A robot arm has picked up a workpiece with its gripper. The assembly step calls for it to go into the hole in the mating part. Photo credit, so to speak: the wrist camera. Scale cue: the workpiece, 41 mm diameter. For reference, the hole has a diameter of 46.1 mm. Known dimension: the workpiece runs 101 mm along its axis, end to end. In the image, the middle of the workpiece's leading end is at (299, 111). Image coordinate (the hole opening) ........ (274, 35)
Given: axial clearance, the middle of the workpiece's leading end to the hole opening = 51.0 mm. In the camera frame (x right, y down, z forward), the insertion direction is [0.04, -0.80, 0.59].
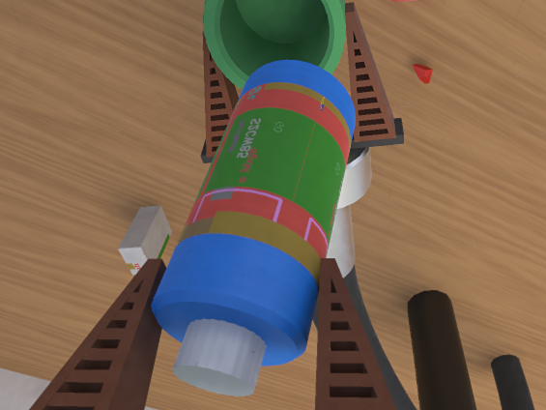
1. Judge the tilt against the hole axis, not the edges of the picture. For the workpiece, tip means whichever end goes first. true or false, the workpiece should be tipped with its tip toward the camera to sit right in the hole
false

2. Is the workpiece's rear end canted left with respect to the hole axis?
Yes
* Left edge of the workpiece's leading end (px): (248, 96)
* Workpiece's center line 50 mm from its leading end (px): (264, 220)
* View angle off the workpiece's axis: 40 deg
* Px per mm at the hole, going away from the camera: 2.5
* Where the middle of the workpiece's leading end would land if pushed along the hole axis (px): (305, 43)
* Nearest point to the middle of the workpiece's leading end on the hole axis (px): (262, 102)
